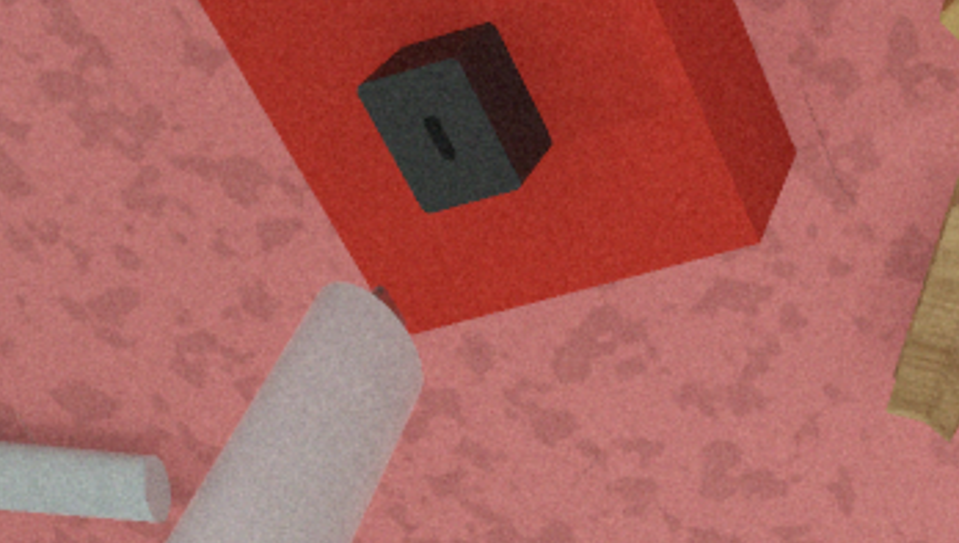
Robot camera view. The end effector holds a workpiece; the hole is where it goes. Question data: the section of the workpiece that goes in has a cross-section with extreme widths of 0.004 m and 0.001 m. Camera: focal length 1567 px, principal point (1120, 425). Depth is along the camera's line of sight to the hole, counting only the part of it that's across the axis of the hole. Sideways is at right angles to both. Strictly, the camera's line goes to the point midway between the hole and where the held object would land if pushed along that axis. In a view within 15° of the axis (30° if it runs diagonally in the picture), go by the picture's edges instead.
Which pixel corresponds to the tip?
(390, 306)
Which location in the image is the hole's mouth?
(440, 138)
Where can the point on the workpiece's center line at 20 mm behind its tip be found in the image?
(325, 429)
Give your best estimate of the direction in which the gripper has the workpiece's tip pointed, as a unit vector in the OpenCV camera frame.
[-0.18, -0.49, 0.86]
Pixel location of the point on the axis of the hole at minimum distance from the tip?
(318, 269)
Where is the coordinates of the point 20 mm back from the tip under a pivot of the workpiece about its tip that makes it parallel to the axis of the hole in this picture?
(280, 443)
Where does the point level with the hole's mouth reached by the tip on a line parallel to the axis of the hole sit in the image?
(499, 170)
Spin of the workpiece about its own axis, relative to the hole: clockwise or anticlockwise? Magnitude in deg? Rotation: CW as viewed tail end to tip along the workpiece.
1.0° anticlockwise
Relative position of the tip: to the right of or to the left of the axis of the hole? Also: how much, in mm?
5.7 mm right
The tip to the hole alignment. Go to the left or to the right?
Left
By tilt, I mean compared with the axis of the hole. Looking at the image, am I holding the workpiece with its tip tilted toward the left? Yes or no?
Yes
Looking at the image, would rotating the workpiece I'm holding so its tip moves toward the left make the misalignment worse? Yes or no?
Yes
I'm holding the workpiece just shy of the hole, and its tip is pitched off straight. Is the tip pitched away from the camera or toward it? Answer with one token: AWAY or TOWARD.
AWAY
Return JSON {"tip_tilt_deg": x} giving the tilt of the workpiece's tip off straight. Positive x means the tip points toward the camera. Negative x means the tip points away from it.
{"tip_tilt_deg": -8.5}
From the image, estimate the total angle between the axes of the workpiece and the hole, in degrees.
9.6
